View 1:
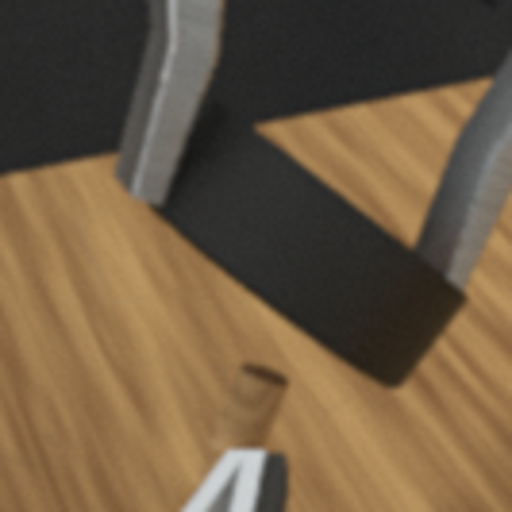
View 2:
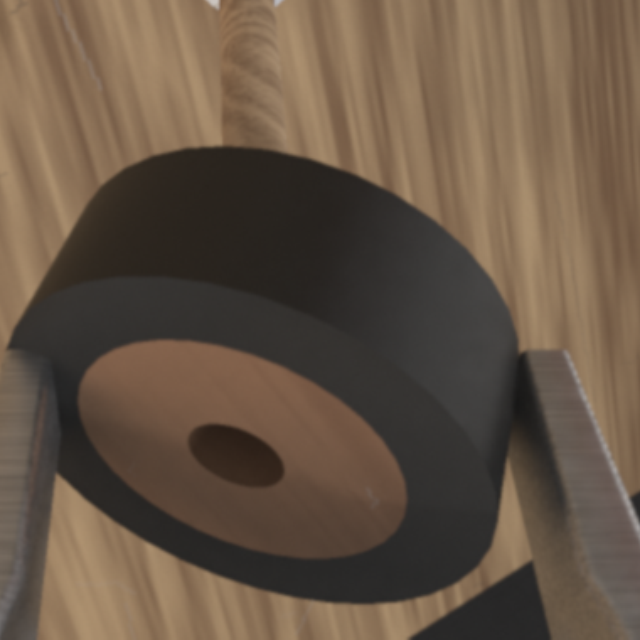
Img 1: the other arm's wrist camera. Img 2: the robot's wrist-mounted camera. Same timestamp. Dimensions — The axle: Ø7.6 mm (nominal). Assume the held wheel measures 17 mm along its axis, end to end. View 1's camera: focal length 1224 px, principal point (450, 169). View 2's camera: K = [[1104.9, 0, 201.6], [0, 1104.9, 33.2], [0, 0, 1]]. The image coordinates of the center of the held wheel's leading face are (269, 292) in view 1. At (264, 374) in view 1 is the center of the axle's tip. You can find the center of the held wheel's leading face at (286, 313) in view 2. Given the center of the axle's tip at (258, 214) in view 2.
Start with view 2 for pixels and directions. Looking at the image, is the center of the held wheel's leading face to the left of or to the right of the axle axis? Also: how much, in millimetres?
Right, 2 mm
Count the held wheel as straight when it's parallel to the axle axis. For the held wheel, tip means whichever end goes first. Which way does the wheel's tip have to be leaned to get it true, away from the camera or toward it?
Toward
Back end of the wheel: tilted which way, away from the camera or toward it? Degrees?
Toward the camera, 2°
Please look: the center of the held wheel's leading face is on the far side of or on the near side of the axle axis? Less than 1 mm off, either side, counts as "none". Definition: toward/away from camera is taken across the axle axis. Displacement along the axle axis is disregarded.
Far side
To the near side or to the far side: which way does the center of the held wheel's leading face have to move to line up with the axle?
Near side
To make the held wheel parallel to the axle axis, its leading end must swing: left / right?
Left
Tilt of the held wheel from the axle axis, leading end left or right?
Right
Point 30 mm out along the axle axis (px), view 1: (338, 179)
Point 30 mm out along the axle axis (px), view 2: (271, 470)
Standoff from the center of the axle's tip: 11 mm
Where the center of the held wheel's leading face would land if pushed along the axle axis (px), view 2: (280, 232)
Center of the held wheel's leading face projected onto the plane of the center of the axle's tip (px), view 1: (243, 363)
